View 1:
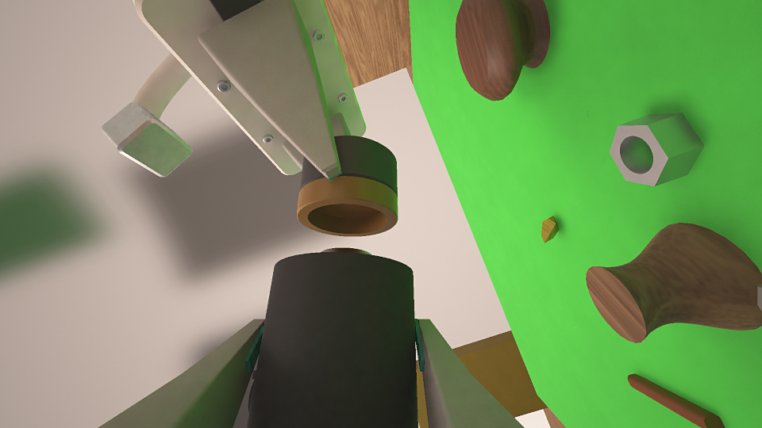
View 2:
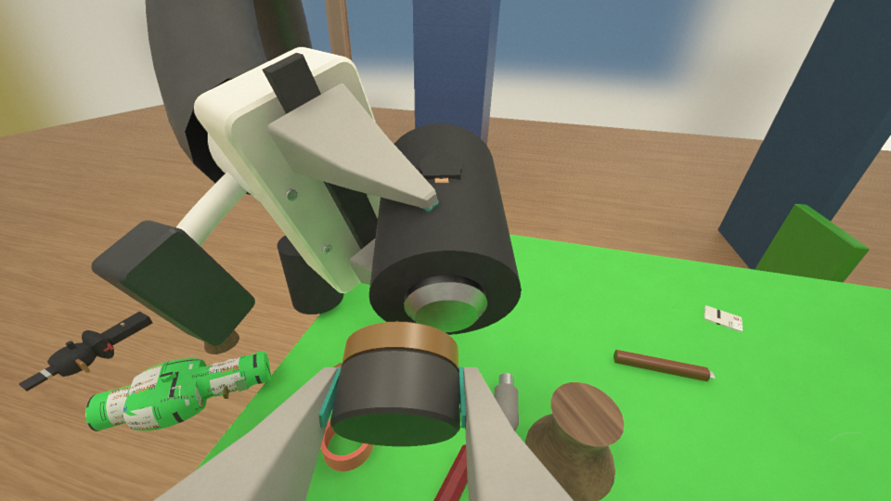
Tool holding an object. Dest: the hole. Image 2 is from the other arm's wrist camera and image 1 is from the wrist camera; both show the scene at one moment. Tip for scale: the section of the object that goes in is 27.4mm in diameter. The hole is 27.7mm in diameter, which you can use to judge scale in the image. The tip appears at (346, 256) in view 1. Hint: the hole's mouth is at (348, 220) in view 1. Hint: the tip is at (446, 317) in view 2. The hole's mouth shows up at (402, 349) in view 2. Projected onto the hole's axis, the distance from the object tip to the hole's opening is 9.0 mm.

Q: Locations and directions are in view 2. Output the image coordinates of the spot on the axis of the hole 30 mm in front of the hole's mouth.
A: (409, 273)

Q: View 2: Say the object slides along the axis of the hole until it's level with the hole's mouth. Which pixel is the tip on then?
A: (446, 343)

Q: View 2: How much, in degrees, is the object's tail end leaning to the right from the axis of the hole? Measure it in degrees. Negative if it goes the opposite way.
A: -2

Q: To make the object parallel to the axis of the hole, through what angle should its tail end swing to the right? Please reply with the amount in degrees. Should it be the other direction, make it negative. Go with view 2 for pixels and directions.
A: 2

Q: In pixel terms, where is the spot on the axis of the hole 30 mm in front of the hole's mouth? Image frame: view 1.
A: (343, 309)

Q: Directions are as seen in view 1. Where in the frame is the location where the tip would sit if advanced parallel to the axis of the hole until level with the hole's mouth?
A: (347, 234)

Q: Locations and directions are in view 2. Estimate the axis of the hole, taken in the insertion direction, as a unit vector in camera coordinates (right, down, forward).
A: [0.00, 0.76, -0.66]

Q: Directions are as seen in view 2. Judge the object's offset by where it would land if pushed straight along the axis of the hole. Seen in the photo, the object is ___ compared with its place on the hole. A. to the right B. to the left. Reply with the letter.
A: A

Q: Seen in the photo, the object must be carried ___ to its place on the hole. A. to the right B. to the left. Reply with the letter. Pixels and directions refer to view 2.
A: B

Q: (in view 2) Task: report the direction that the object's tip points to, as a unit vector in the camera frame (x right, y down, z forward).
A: [0.04, 0.76, -0.65]

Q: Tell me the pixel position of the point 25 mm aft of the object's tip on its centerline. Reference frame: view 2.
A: (443, 257)

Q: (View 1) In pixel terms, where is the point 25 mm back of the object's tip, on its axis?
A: (341, 325)

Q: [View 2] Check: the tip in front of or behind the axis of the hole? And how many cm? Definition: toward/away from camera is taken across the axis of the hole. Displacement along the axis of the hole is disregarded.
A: In front, 0.5 cm

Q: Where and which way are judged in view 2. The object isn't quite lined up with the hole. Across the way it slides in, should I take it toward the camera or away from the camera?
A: away

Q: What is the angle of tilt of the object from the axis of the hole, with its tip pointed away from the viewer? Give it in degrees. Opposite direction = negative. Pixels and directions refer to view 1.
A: 2
